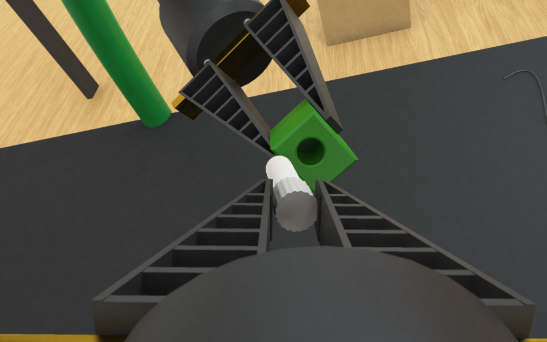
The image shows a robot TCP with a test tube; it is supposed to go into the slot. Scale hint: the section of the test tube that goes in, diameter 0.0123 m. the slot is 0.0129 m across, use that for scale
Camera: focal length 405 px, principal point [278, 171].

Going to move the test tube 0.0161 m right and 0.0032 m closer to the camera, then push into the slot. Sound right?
No. Swing the test tube's tail end 5 deg left, pivoting on its tip. Then make that move, and guide it straight in.
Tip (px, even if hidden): [278, 167]
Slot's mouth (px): [310, 152]
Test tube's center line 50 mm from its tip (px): [297, 210]
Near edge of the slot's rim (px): [307, 139]
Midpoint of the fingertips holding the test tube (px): [293, 200]
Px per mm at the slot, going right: 2.2
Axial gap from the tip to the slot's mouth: 0.0007 m
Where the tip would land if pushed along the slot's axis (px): [278, 167]
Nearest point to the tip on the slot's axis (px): [311, 153]
